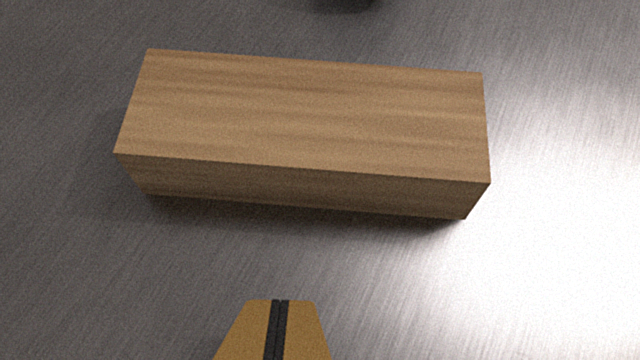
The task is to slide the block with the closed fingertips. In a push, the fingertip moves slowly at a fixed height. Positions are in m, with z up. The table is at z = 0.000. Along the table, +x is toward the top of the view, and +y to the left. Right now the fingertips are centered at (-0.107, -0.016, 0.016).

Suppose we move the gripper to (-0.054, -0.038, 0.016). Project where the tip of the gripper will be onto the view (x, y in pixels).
(359, 135)

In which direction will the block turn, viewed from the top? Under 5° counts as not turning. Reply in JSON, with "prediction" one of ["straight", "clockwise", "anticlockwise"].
{"prediction": "anticlockwise"}

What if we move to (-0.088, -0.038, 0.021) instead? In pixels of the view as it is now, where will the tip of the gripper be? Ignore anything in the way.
(364, 232)

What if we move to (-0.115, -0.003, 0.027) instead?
(223, 332)
